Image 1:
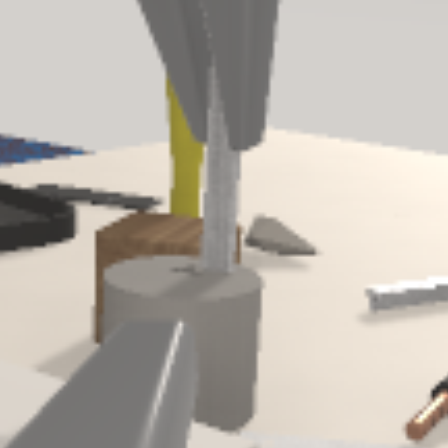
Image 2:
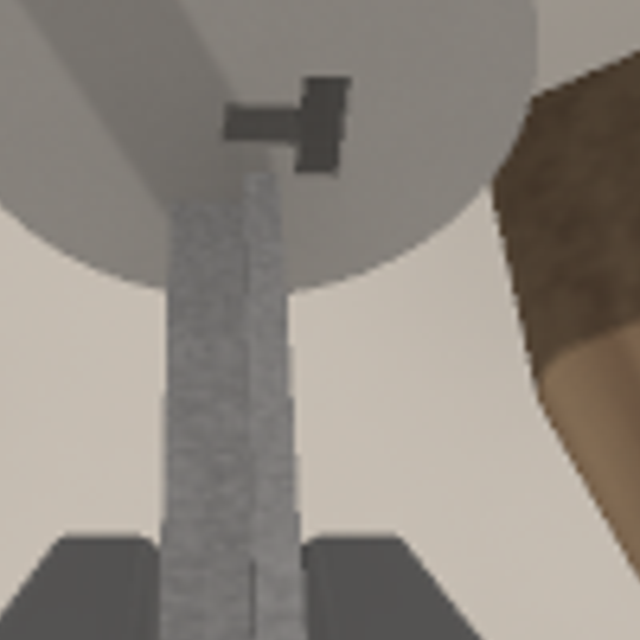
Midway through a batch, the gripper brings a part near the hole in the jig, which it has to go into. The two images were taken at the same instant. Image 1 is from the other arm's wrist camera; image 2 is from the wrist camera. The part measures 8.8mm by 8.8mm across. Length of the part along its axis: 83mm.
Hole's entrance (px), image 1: (189, 270)
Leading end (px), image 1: (220, 270)
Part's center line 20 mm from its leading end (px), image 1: (224, 205)
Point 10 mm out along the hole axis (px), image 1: (191, 238)
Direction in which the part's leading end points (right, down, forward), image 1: [-0.08, 0.96, 0.25]
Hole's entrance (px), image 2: (284, 126)
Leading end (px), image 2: (223, 211)
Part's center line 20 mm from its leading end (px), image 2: (226, 378)
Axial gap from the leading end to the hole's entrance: 0 mm
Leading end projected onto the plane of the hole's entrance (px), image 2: (223, 209)
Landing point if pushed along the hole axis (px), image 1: (220, 270)
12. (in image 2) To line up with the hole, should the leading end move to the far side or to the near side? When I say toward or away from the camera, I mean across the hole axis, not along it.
Near side
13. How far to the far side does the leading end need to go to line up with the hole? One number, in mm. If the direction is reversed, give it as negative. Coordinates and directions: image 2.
-8
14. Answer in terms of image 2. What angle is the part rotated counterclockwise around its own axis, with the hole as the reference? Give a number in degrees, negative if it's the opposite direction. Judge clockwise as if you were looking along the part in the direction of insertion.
2.2
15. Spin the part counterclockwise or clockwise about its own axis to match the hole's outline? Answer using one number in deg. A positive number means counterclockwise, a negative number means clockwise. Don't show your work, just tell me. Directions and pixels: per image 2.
-2.2
